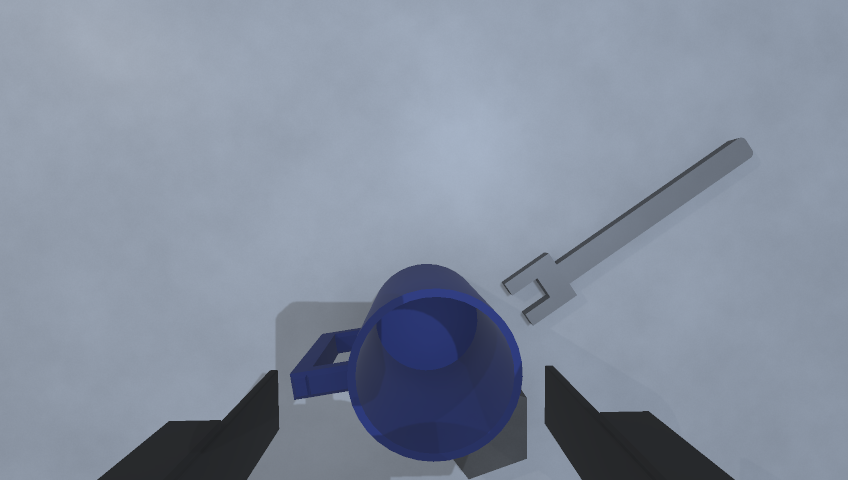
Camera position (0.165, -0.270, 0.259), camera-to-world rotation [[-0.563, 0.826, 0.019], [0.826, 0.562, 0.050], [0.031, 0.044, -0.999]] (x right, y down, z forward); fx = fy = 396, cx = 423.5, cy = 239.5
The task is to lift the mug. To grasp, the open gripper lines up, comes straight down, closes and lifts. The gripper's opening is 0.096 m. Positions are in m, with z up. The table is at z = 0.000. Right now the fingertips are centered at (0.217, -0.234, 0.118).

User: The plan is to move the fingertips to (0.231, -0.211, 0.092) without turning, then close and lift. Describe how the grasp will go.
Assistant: It's held firmly, and lifts cleanly.

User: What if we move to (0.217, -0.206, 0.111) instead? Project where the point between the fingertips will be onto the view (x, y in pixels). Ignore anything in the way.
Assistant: (472, 427)

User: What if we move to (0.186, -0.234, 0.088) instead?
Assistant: (452, 308)
